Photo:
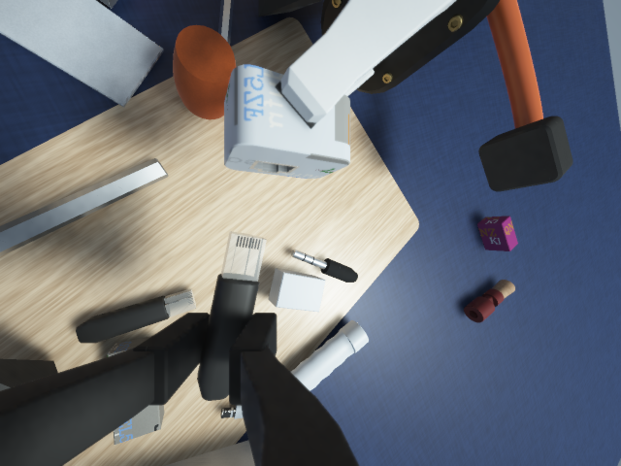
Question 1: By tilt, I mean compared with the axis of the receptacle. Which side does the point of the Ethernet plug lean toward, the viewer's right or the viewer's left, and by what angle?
The viewer's right, 12°
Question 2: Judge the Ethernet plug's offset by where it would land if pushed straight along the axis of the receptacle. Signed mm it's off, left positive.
8.6 mm
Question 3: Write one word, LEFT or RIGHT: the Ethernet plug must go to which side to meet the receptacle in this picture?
RIGHT
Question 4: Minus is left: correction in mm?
8.6 mm
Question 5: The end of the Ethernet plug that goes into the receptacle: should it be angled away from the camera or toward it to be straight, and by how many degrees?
Away from the camera, 4°
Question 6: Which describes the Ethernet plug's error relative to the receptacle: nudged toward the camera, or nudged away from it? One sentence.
It's nudged away from the camera.
